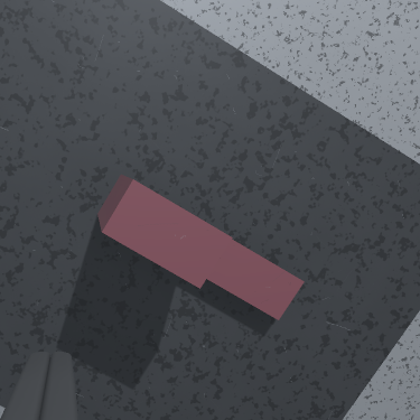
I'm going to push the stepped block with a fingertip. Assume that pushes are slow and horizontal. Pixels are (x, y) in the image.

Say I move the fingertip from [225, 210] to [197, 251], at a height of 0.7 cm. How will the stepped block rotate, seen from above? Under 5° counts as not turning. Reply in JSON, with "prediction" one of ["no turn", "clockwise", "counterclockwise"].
{"prediction": "clockwise"}
